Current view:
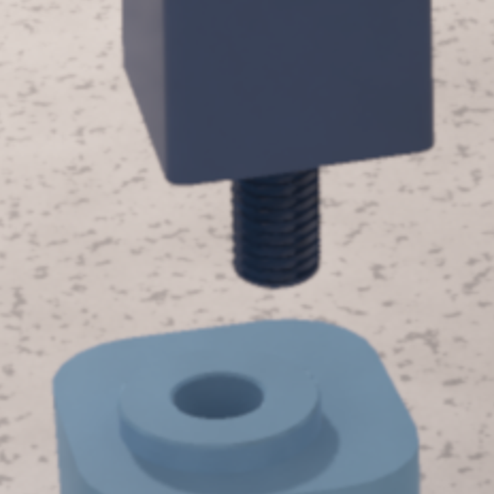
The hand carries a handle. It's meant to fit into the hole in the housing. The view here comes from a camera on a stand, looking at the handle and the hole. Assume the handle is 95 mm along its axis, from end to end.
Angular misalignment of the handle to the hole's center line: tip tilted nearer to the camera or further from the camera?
further
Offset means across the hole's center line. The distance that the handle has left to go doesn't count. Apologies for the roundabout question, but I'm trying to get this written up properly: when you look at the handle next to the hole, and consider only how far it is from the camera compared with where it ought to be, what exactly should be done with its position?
Move it farther from the camera
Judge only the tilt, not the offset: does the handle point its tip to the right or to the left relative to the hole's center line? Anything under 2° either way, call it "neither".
neither
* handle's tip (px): (276, 266)
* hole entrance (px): (218, 395)
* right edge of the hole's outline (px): (264, 393)
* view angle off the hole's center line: 60°
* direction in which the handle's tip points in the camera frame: [0.14, 0.81, 0.57]
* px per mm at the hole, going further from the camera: 4.3
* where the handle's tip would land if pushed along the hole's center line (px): (281, 417)
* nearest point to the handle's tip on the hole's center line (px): (211, 245)
